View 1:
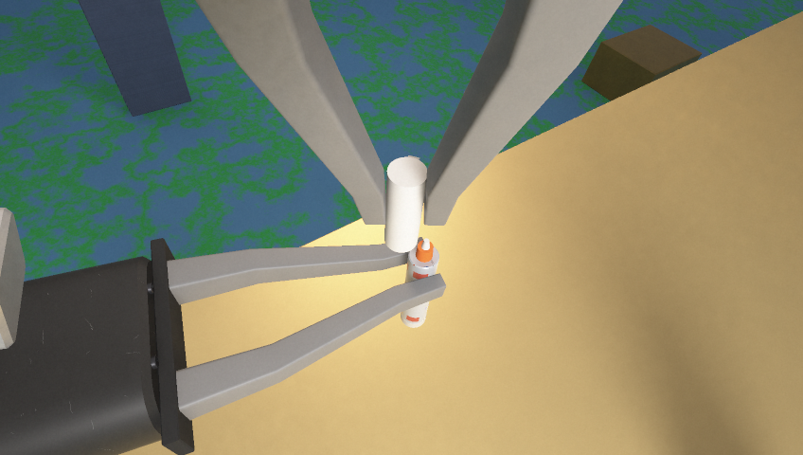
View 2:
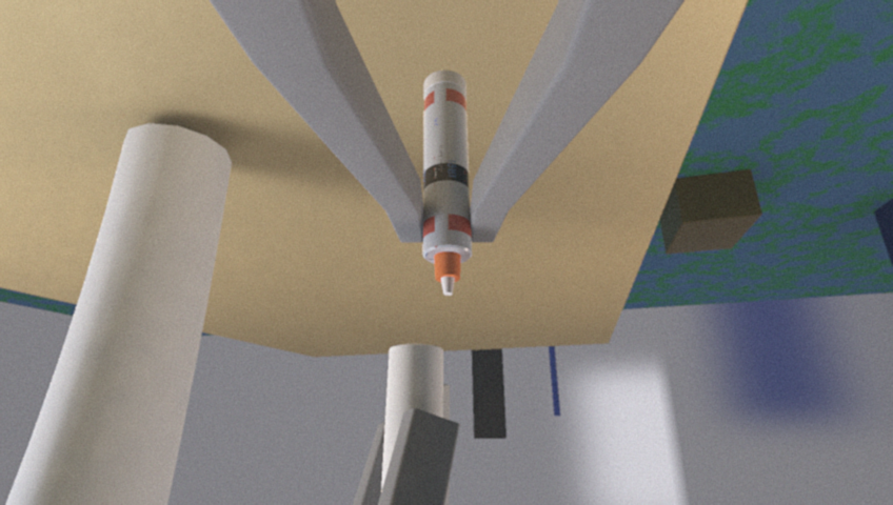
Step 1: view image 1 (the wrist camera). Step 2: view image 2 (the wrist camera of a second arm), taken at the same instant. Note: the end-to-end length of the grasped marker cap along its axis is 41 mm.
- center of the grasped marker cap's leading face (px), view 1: [400, 238]
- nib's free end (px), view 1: [426, 240]
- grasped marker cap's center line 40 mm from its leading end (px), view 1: [407, 173]
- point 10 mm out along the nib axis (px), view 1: [428, 228]
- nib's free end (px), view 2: [448, 293]
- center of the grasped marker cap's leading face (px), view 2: [416, 349]
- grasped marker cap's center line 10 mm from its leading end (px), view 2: [415, 389]
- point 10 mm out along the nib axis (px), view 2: [448, 325]
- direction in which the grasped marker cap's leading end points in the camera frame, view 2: [0.01, -0.92, 0.40]
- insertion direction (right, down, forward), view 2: [-0.01, -0.92, 0.40]
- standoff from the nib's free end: 21 mm
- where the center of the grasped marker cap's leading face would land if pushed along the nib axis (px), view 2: [417, 274]
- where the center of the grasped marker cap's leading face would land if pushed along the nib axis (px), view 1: [398, 265]
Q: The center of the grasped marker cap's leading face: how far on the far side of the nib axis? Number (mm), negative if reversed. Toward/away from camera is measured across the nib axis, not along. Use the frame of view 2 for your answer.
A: -17
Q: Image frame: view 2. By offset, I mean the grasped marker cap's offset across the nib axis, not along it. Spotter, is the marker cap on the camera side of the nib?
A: Yes
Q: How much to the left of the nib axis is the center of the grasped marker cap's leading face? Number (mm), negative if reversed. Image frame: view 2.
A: 9
